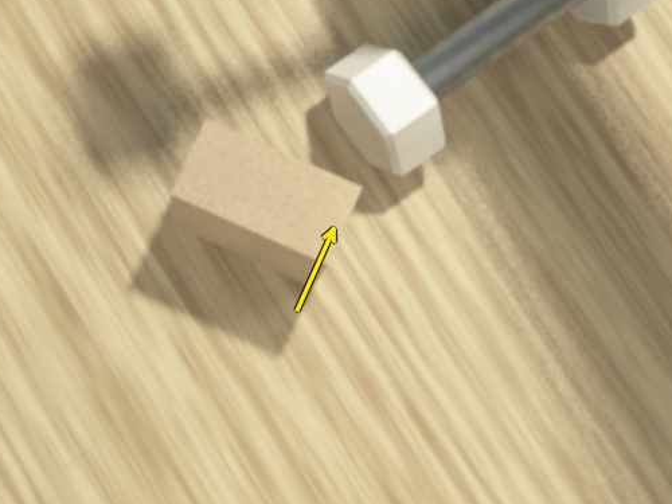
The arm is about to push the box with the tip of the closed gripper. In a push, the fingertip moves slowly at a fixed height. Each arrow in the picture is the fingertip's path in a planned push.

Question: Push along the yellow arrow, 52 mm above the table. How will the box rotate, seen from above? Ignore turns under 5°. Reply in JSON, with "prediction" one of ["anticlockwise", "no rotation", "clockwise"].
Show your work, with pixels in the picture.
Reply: The push goes from (297, 310) to (333, 229).
In the picture, it goes mostly up.
The center of mass is at (261, 206). Projected to the push's height, it's at (264, 196).
The push's line passes right of the center of mass.
Pushing up, right of the center of mass, turns it counterclockwise.
Answer: {"prediction": "anticlockwise"}
